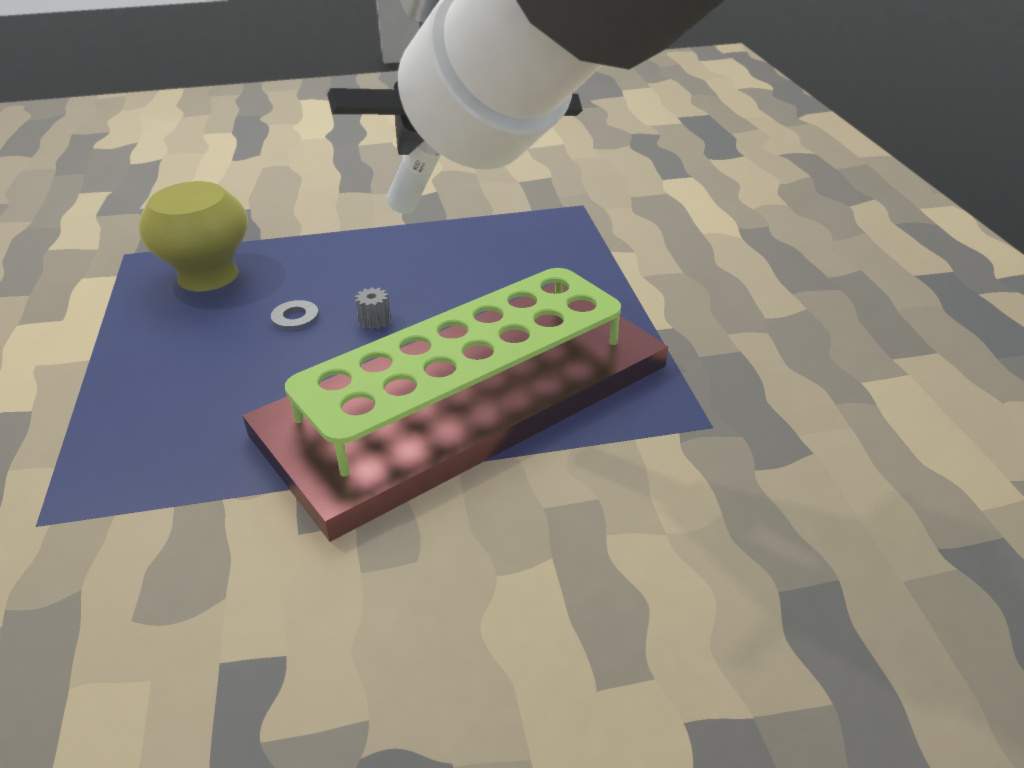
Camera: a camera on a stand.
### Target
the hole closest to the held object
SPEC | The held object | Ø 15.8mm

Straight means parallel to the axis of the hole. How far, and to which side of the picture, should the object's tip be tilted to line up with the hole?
21° to the right
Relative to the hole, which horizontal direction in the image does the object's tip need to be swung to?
Right
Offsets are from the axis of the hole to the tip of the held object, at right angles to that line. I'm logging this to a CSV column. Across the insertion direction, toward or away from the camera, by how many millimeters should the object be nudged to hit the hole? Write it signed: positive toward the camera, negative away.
3.8
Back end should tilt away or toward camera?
away
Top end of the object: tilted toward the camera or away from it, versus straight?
Toward
